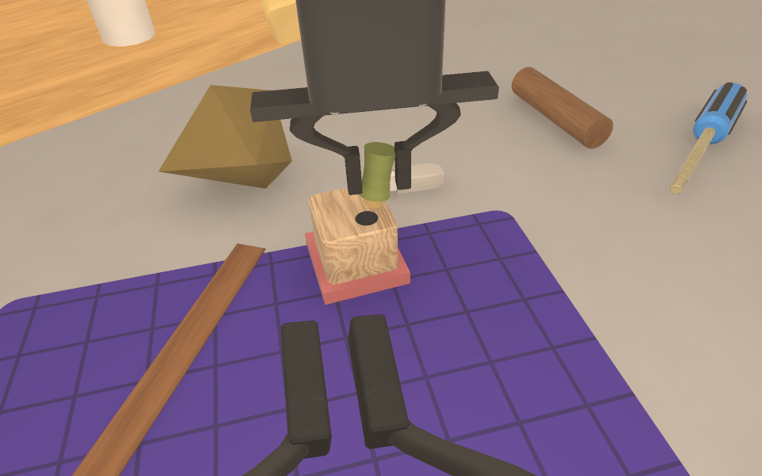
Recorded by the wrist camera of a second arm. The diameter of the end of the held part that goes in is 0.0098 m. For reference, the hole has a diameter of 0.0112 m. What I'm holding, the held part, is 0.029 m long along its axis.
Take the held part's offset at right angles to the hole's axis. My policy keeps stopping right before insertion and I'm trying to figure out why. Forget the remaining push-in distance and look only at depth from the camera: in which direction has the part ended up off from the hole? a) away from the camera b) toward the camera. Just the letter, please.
a
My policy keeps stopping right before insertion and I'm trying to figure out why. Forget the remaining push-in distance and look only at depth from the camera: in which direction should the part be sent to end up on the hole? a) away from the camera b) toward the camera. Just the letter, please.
b
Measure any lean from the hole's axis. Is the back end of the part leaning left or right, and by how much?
Right, 10°
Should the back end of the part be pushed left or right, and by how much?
Left, 10°
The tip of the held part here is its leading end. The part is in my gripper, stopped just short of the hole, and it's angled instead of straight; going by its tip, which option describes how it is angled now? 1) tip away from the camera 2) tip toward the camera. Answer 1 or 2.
2
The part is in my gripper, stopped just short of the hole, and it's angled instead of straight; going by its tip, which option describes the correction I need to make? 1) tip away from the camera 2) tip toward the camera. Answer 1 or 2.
1
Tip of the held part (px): (372, 203)
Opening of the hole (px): (366, 218)
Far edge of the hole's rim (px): (366, 211)
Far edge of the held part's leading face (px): (372, 199)
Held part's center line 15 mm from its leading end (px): (376, 176)
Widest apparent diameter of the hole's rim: 23 px
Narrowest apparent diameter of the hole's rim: 14 px
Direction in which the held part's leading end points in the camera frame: [-0.13, 0.83, 0.54]
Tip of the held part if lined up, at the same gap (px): (366, 209)
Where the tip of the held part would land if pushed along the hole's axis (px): (373, 212)
